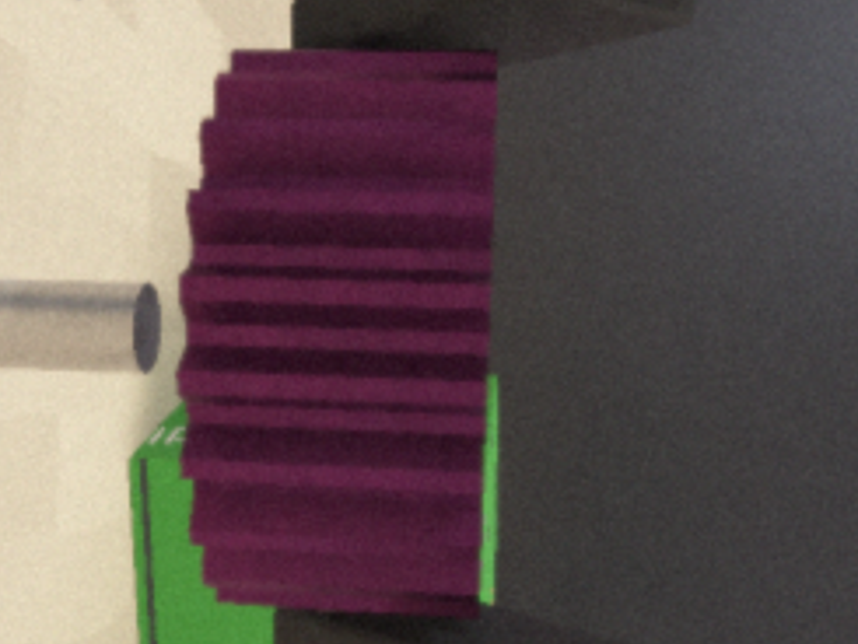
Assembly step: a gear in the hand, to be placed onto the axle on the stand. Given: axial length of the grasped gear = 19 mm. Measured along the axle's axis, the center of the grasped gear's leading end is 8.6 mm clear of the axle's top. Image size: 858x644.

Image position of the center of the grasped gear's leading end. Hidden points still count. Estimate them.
(243, 326)

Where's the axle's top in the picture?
(147, 328)

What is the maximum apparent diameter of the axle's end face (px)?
91 px

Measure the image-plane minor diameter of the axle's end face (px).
29 px

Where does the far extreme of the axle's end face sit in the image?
(161, 328)

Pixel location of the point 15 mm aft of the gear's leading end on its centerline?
(433, 332)

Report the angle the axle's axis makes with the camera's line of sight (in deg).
72 deg

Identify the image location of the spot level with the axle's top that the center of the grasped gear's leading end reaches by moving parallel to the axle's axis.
(139, 323)

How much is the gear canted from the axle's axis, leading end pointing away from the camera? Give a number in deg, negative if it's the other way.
-3

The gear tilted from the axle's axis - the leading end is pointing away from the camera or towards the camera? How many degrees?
Towards, 3 deg
